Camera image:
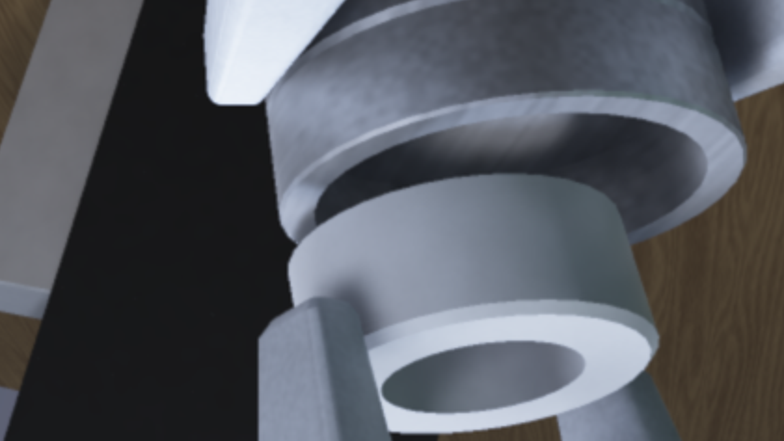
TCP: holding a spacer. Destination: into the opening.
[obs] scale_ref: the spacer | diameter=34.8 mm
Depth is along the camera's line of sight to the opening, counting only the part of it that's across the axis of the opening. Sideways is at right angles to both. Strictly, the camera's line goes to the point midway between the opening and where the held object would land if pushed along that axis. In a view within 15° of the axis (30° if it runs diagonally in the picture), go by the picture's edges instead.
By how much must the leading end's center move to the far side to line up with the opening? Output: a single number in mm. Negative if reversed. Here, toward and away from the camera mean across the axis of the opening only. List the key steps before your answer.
Leading end at x=450, y=252, opening at x=503, y=198
Gap along the axis ≈ 2.6 mm
Pushed straight in, it lands at x=446, y=230
Its miss has a component of 23.6 px to the far side
Scale that way ≈ 3.54 px/mm
Offset = 23.6 / 3.54 = 6.7 mm
=> -6.7
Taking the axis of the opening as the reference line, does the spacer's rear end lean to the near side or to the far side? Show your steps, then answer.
If it were straight, the spacer would be seen about 69° from end-on
It's seen about 66° from end-on
Its rear end leans 69 - 66 = 3° to the near side, so its leading end points to the far side
=> Near side
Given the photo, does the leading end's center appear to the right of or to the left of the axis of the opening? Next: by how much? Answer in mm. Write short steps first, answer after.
Leading end at x=450, y=252, opening at x=503, y=198
Gap along the axis ≈ 2.6 mm
Pushed straight in, it lands at x=446, y=230
Its miss has a component of 62.3 px left
Scale that way ≈ 9.86 px/mm
Offset = 62.3 / 9.86 = 6.3 mm
=> Left, 6.3 mm
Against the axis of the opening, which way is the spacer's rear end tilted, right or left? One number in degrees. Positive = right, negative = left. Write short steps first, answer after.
Leading end at x=450, y=252
10 mm back along its center line: x=471, y=337
If it were straight, that would be at x=466, y=340
The difference has a component of 5.3 px right
At about 9.98 px/mm, that's 5.3 / 9.98 = 0.5 mm
Its rear end leans asin(0.5 / 10) = 3° that way, so its leading end points left
=> 3
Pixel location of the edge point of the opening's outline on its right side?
x=707, y=169
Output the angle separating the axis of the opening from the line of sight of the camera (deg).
67°
